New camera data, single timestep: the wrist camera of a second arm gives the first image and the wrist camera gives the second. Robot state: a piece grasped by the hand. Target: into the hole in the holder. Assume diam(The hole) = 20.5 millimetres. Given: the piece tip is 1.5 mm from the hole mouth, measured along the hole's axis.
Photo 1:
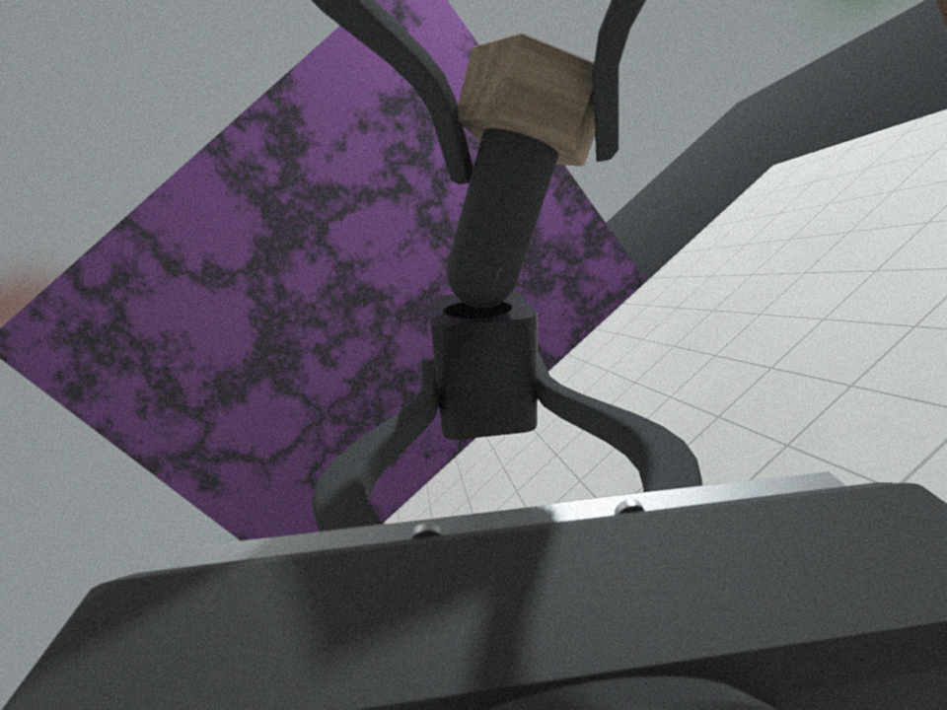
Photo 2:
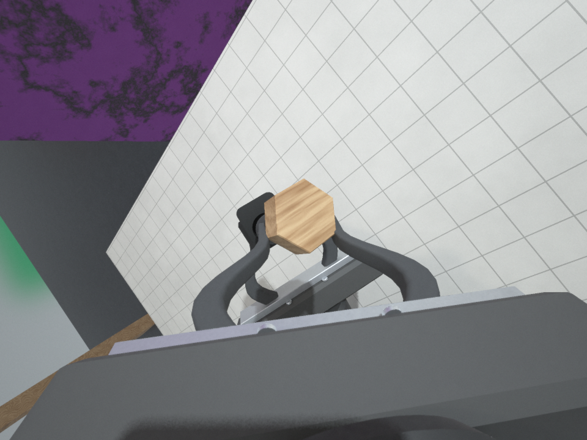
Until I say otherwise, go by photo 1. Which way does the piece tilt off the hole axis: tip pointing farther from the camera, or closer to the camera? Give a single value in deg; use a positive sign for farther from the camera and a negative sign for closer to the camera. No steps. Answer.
-4.4

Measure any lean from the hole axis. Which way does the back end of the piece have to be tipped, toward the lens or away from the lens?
Toward the lens

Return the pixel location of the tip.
[472, 305]

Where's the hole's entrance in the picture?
[477, 308]

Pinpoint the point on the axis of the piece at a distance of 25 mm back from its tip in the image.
[498, 217]

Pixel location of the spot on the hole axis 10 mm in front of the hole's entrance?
[475, 274]

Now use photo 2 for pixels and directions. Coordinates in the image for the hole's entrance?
[267, 227]

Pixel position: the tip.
[266, 230]

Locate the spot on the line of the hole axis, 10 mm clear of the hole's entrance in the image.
[268, 228]

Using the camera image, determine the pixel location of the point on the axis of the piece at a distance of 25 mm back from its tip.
[280, 225]

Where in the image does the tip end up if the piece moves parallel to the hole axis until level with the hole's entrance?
[266, 230]

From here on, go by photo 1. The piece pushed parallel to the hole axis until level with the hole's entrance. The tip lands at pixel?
[472, 310]
